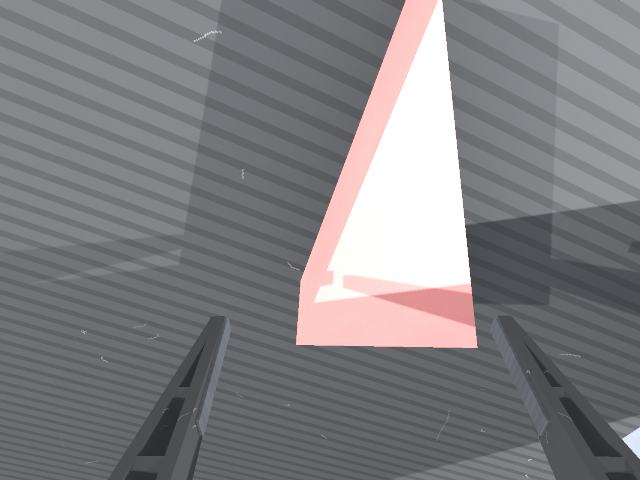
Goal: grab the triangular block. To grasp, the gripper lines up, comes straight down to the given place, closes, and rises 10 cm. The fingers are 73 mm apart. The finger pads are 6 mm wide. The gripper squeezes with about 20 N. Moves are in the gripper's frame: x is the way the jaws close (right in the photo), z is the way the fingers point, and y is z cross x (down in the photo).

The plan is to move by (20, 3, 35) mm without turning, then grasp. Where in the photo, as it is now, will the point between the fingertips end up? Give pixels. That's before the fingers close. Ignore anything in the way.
(407, 259)

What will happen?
It's held firmly, and lifts cleanly.

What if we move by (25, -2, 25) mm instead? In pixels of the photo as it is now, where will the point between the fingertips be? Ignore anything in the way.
(430, 263)

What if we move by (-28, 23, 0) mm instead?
(267, 377)

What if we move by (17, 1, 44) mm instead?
(398, 240)

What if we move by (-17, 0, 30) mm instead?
(304, 259)

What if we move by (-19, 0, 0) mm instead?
(291, 323)

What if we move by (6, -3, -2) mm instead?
(384, 320)

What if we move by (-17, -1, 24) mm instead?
(304, 269)

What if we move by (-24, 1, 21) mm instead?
(281, 278)
